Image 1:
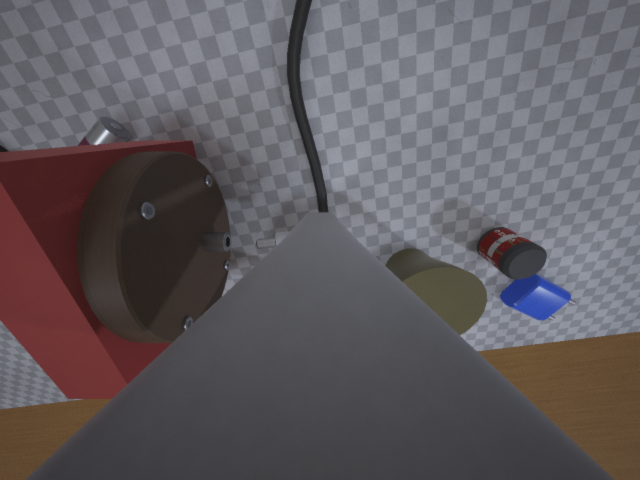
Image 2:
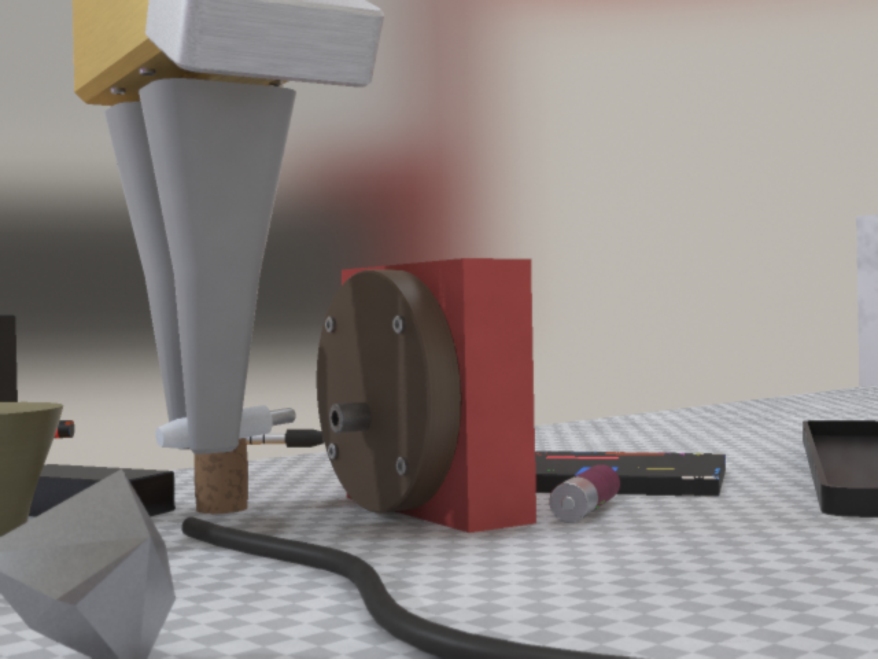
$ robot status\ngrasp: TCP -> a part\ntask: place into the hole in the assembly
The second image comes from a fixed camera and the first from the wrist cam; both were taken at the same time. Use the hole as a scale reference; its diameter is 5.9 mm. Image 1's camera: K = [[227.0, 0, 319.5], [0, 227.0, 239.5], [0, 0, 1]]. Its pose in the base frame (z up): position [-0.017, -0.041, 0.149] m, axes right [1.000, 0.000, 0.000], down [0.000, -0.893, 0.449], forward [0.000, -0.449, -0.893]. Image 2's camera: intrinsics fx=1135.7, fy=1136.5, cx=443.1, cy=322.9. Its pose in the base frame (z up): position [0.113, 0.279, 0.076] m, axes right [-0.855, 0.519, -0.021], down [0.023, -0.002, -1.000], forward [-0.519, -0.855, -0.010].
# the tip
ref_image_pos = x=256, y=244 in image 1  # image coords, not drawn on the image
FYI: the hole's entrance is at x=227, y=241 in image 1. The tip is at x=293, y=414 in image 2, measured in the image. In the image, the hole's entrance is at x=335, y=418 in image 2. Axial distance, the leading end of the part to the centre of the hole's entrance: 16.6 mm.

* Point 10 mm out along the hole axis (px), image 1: x=246, y=241
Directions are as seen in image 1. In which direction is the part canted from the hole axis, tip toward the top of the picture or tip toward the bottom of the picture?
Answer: Down
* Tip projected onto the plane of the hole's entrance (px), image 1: x=226, y=244
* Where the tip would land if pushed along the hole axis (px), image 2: x=334, y=411
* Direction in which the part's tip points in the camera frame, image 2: [0.81, -0.10, 0.58]
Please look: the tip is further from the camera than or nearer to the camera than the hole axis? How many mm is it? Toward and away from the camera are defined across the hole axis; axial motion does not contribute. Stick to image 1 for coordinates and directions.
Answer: Nearer, 2.1 mm
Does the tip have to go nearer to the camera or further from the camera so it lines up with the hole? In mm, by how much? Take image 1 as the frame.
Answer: Further, 2.1 mm
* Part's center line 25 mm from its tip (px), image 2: x=229, y=425
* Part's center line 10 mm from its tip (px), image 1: x=275, y=242
